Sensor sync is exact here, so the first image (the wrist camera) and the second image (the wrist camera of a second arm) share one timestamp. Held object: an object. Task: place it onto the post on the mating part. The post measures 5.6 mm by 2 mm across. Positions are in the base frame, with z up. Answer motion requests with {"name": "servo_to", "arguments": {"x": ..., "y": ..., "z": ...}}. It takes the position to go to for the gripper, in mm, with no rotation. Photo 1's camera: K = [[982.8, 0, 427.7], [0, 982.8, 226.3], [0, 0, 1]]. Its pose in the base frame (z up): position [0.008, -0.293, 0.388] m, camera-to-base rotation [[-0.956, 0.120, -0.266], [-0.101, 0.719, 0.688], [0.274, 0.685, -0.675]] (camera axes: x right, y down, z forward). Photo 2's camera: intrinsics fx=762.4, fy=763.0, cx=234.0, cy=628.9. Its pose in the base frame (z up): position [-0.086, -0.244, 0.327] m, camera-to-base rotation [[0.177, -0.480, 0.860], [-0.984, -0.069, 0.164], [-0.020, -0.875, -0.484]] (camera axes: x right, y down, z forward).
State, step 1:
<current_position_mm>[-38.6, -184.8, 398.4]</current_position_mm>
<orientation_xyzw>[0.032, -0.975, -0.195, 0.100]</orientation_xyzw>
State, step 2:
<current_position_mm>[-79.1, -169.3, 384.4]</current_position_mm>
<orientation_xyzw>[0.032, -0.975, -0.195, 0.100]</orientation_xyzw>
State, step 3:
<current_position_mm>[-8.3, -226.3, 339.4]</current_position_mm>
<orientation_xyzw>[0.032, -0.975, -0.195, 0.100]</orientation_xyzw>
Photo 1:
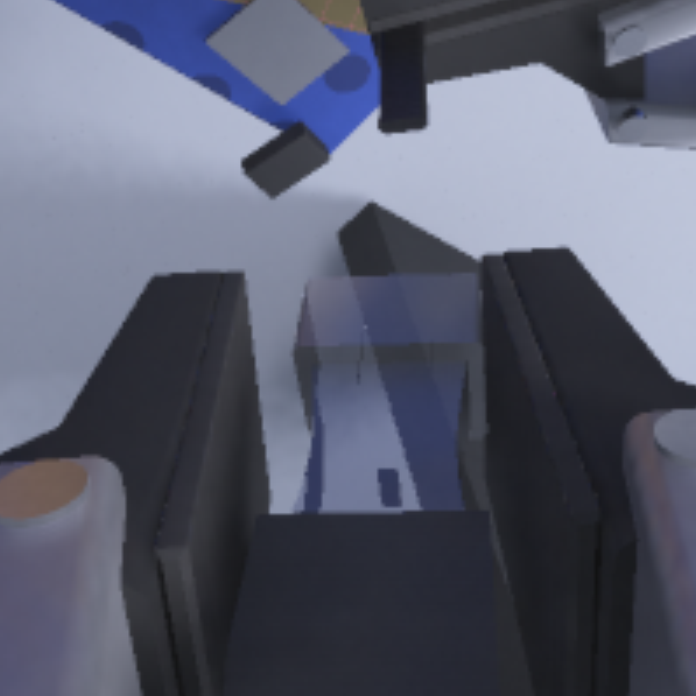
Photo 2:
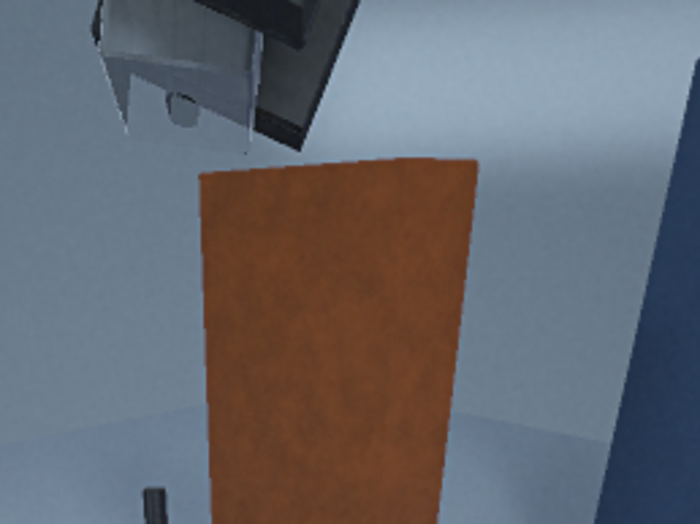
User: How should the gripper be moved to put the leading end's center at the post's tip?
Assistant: {"name": "servo_to", "arguments": {"x": -16.8, "y": -224.1, "z": 309.8}}
